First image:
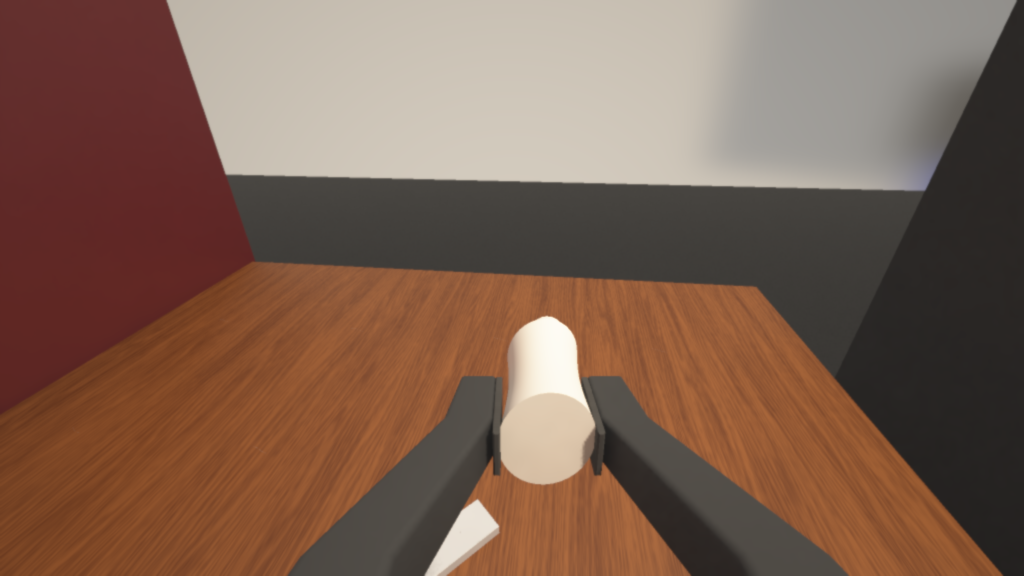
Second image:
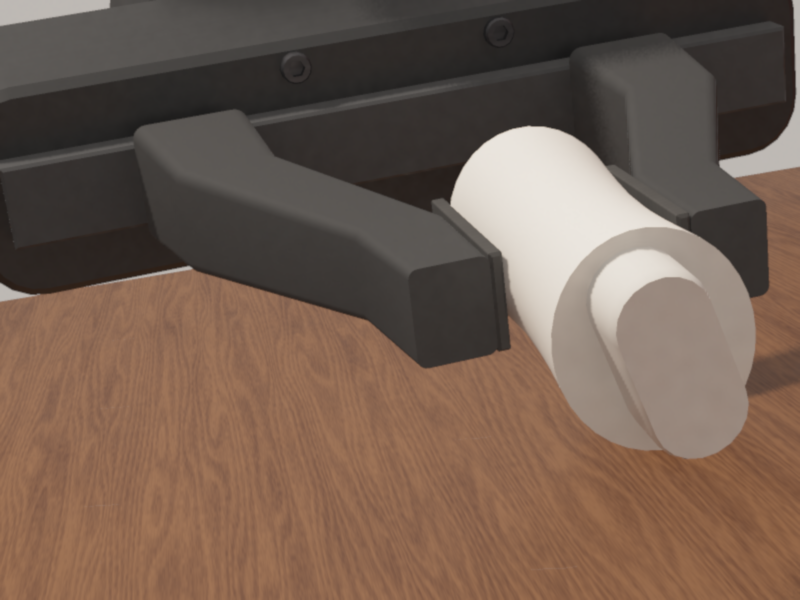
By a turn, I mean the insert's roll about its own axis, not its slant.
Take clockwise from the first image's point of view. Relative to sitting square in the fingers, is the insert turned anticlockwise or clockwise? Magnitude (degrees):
18° clockwise

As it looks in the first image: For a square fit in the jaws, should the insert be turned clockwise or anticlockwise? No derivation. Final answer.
anticlockwise

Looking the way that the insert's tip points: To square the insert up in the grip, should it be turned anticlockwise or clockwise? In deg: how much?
18° anticlockwise

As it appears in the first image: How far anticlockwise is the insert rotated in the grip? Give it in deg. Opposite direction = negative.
-18
